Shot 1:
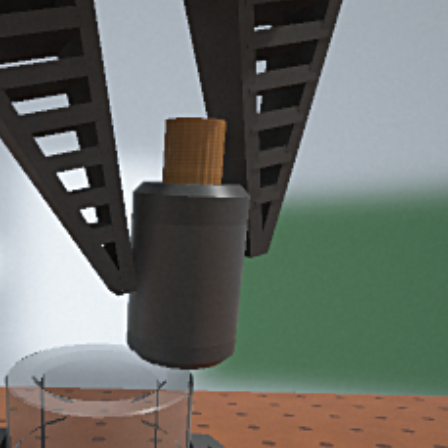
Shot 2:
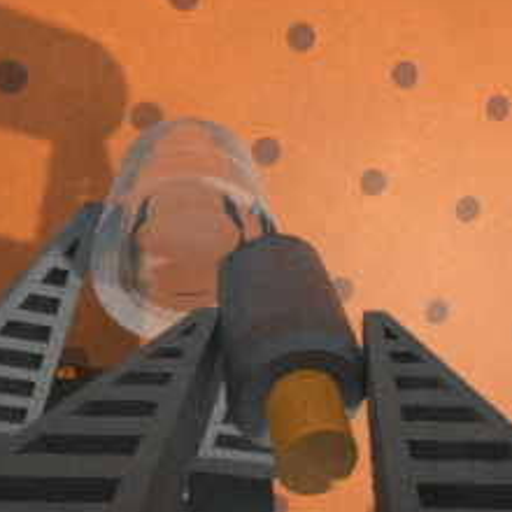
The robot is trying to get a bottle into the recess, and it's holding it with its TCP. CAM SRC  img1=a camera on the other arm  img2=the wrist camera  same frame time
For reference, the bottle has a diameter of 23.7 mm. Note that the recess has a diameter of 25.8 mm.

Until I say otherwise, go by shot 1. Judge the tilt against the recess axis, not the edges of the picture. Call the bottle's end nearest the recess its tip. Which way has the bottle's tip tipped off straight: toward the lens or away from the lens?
Away from the lens, by 2°.
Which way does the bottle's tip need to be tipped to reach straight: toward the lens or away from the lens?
Toward the lens, by 2°.
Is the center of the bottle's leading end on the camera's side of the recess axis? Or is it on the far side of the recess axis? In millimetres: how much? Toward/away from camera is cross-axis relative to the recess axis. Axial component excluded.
3.5 mm to the far side
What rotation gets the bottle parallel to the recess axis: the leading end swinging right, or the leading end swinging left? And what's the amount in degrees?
1 deg right
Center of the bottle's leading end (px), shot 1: (179, 351)
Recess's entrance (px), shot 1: (100, 372)
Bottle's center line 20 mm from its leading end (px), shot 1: (185, 263)
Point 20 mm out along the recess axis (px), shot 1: (101, 282)
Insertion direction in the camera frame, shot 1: [-0.02, 0.98, 0.22]
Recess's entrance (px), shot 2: (188, 263)
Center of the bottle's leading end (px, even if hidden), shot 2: (270, 278)
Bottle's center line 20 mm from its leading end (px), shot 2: (285, 335)
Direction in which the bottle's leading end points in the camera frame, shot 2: [-0.22, -0.31, 0.92]
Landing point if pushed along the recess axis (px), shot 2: (268, 268)
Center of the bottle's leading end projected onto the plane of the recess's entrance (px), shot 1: (178, 369)
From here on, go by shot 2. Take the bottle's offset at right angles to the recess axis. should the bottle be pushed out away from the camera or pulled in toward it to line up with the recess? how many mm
pulled in toward the camera, 4.6 mm
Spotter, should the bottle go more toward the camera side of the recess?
Yes
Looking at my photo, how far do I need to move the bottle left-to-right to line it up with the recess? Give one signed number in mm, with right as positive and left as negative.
-16.9 mm
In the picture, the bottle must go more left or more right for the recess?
More left
